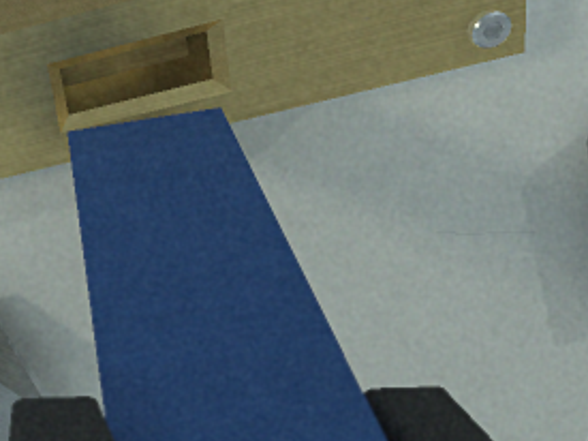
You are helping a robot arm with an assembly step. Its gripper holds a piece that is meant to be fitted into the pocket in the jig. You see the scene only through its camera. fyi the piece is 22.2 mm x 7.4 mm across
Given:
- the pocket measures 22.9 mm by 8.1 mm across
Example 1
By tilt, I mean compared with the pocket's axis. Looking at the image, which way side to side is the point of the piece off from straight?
Right

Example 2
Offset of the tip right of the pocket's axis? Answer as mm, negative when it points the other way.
-0.4

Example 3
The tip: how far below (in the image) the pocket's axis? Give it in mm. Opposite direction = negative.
+7.1

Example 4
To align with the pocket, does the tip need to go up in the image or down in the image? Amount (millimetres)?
up, 7.1 mm

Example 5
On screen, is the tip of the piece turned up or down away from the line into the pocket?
up

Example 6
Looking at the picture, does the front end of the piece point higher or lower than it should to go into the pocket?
higher

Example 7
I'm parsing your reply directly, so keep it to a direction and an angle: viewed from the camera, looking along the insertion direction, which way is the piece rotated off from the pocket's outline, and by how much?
clockwise 2°
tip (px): [145, 140]
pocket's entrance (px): [139, 77]
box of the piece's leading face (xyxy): [67, 106, 224, 173]
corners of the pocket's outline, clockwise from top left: [61, 72], [210, 34], [217, 83], [70, 119]
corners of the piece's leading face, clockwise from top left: [67, 130], [220, 106], [224, 151], [73, 173]
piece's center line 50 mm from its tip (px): [201, 330]
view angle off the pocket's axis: 24°
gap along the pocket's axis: 8.7 mm
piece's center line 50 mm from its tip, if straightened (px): [271, 318]
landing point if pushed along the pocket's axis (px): [130, 120]
